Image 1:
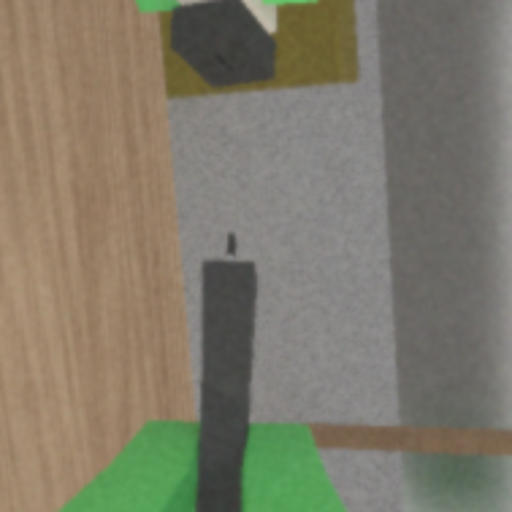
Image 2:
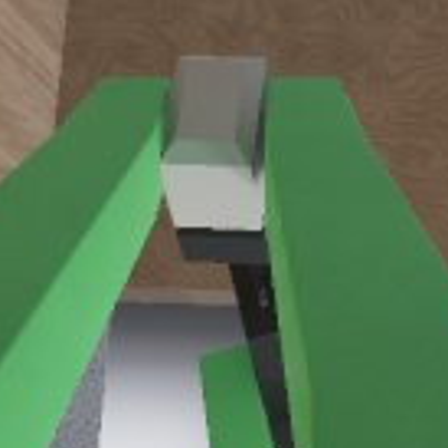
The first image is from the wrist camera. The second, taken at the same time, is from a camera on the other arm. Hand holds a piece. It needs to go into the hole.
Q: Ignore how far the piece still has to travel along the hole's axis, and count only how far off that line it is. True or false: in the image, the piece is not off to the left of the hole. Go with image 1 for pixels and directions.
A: True
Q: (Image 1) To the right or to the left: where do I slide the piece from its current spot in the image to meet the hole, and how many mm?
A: To the left, 2.1 mm
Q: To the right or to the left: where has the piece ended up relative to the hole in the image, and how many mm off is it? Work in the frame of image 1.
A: To the right, 2.1 mm
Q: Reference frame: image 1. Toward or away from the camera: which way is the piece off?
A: Away from the camera
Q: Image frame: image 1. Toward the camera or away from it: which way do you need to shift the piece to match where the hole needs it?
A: Toward
